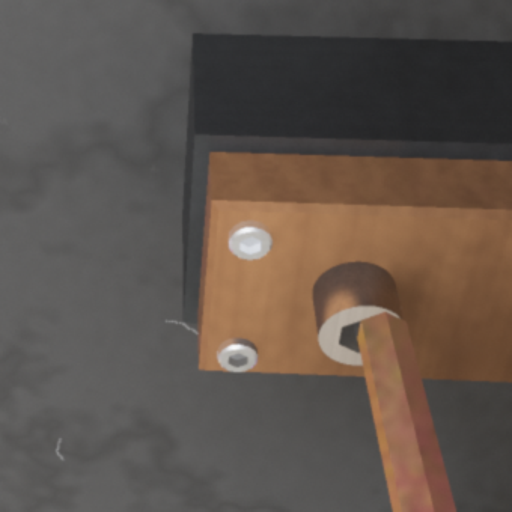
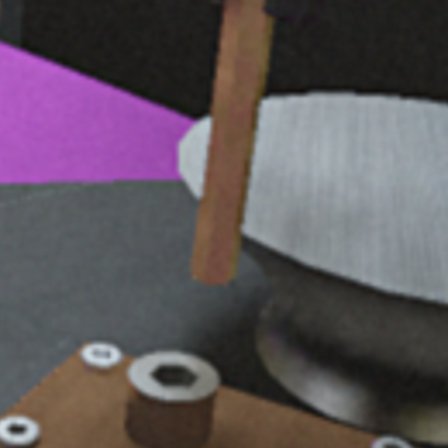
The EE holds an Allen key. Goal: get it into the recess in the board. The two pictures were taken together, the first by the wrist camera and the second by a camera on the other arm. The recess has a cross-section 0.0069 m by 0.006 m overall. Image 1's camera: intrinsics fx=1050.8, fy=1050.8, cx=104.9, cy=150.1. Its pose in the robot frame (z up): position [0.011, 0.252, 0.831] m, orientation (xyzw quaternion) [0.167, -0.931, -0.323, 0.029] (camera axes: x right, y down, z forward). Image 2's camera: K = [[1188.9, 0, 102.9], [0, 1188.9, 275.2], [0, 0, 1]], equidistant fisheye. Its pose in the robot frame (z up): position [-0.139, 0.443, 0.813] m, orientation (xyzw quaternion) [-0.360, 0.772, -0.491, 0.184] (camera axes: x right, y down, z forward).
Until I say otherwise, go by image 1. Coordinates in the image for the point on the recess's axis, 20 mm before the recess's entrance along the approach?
x=385, y=461

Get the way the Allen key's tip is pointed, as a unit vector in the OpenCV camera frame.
[0.05, -0.57, 0.82]

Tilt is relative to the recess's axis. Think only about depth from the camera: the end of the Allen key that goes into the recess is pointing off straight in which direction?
Away from the camera

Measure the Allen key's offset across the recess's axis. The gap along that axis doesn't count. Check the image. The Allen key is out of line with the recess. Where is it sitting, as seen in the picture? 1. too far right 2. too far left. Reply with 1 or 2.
1

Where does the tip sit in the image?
x=381, y=328

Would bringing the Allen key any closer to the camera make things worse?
Yes

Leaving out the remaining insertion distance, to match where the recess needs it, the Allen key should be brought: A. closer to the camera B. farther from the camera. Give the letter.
B

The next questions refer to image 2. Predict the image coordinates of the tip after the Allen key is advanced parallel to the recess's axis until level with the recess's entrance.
x=205, y=337

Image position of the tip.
x=212, y=276

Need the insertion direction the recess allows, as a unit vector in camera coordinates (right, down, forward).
[-0.07, 0.89, 0.45]

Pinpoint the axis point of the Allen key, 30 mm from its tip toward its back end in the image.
x=243, y=61

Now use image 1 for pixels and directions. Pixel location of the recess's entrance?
x=362, y=336

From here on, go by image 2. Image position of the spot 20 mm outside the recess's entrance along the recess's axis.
x=189, y=236

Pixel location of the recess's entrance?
x=174, y=375

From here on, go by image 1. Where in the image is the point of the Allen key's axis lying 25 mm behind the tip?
x=421, y=501

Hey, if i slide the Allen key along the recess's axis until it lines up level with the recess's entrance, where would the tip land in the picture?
x=369, y=273
